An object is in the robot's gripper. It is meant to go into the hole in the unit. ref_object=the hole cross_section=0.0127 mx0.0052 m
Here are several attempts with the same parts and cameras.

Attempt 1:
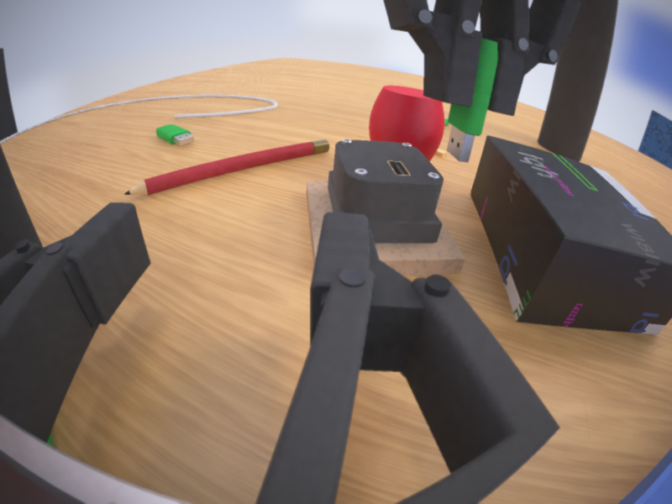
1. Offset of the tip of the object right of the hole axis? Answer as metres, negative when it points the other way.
0.0213
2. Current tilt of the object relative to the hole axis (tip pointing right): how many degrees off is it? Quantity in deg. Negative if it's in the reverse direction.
1
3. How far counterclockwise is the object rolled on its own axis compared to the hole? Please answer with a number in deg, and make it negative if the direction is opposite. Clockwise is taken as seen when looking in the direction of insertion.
0
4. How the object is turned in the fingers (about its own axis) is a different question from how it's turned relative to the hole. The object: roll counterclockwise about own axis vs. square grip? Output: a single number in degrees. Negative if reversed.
0

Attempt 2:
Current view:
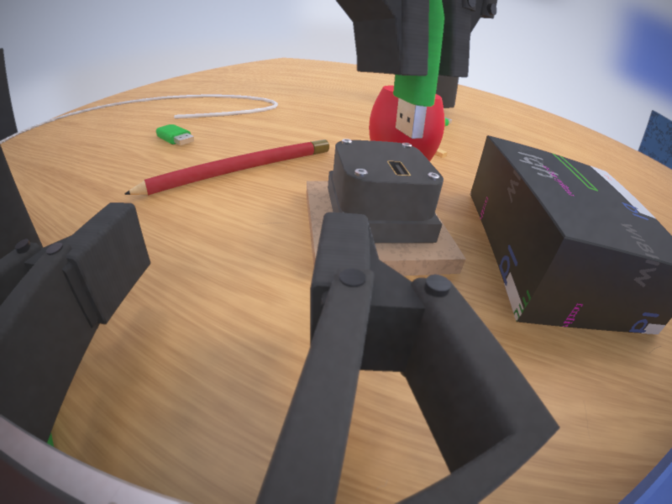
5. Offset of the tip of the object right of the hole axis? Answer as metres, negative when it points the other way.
0.0013
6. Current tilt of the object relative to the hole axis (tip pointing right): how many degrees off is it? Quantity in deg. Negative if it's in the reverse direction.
3
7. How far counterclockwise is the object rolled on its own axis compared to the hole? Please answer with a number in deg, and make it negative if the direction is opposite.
11
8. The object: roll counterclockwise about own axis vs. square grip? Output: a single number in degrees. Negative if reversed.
-18
